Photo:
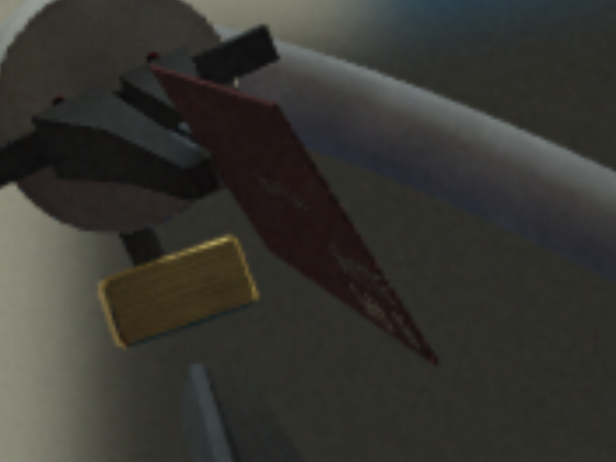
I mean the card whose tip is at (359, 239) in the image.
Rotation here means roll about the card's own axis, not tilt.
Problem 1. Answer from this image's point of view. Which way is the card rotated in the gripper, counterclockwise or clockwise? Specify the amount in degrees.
counterclockwise, 11°
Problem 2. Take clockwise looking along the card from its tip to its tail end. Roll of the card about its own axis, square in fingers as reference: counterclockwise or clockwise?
counterclockwise
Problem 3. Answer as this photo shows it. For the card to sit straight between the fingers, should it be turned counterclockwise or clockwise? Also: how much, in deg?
clockwise, 11°
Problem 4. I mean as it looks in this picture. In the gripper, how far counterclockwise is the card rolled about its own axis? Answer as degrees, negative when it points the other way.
11
